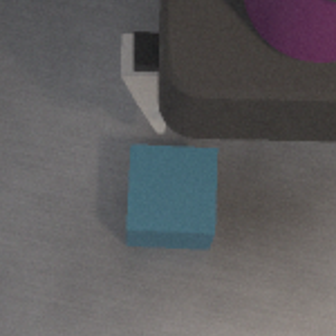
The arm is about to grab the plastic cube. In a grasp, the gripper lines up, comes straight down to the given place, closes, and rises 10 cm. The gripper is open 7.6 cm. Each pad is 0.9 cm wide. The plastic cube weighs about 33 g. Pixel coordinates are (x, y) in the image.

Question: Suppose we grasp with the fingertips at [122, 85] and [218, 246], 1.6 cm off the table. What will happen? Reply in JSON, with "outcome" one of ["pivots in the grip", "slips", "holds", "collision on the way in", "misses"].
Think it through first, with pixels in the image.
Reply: Way in: clear.
The fingers overlap it by 1.7 cm from their tips.
Width at the pads: 3.9 cm
Once gripped, the pads press on it about 15° from head-on.
Weight: about 33 g
Center of mass: [170, 198], 0.8 cm horizontally from the middle of where it's gripped
The pads can hold that.
Answer: {"outcome": "holds"}
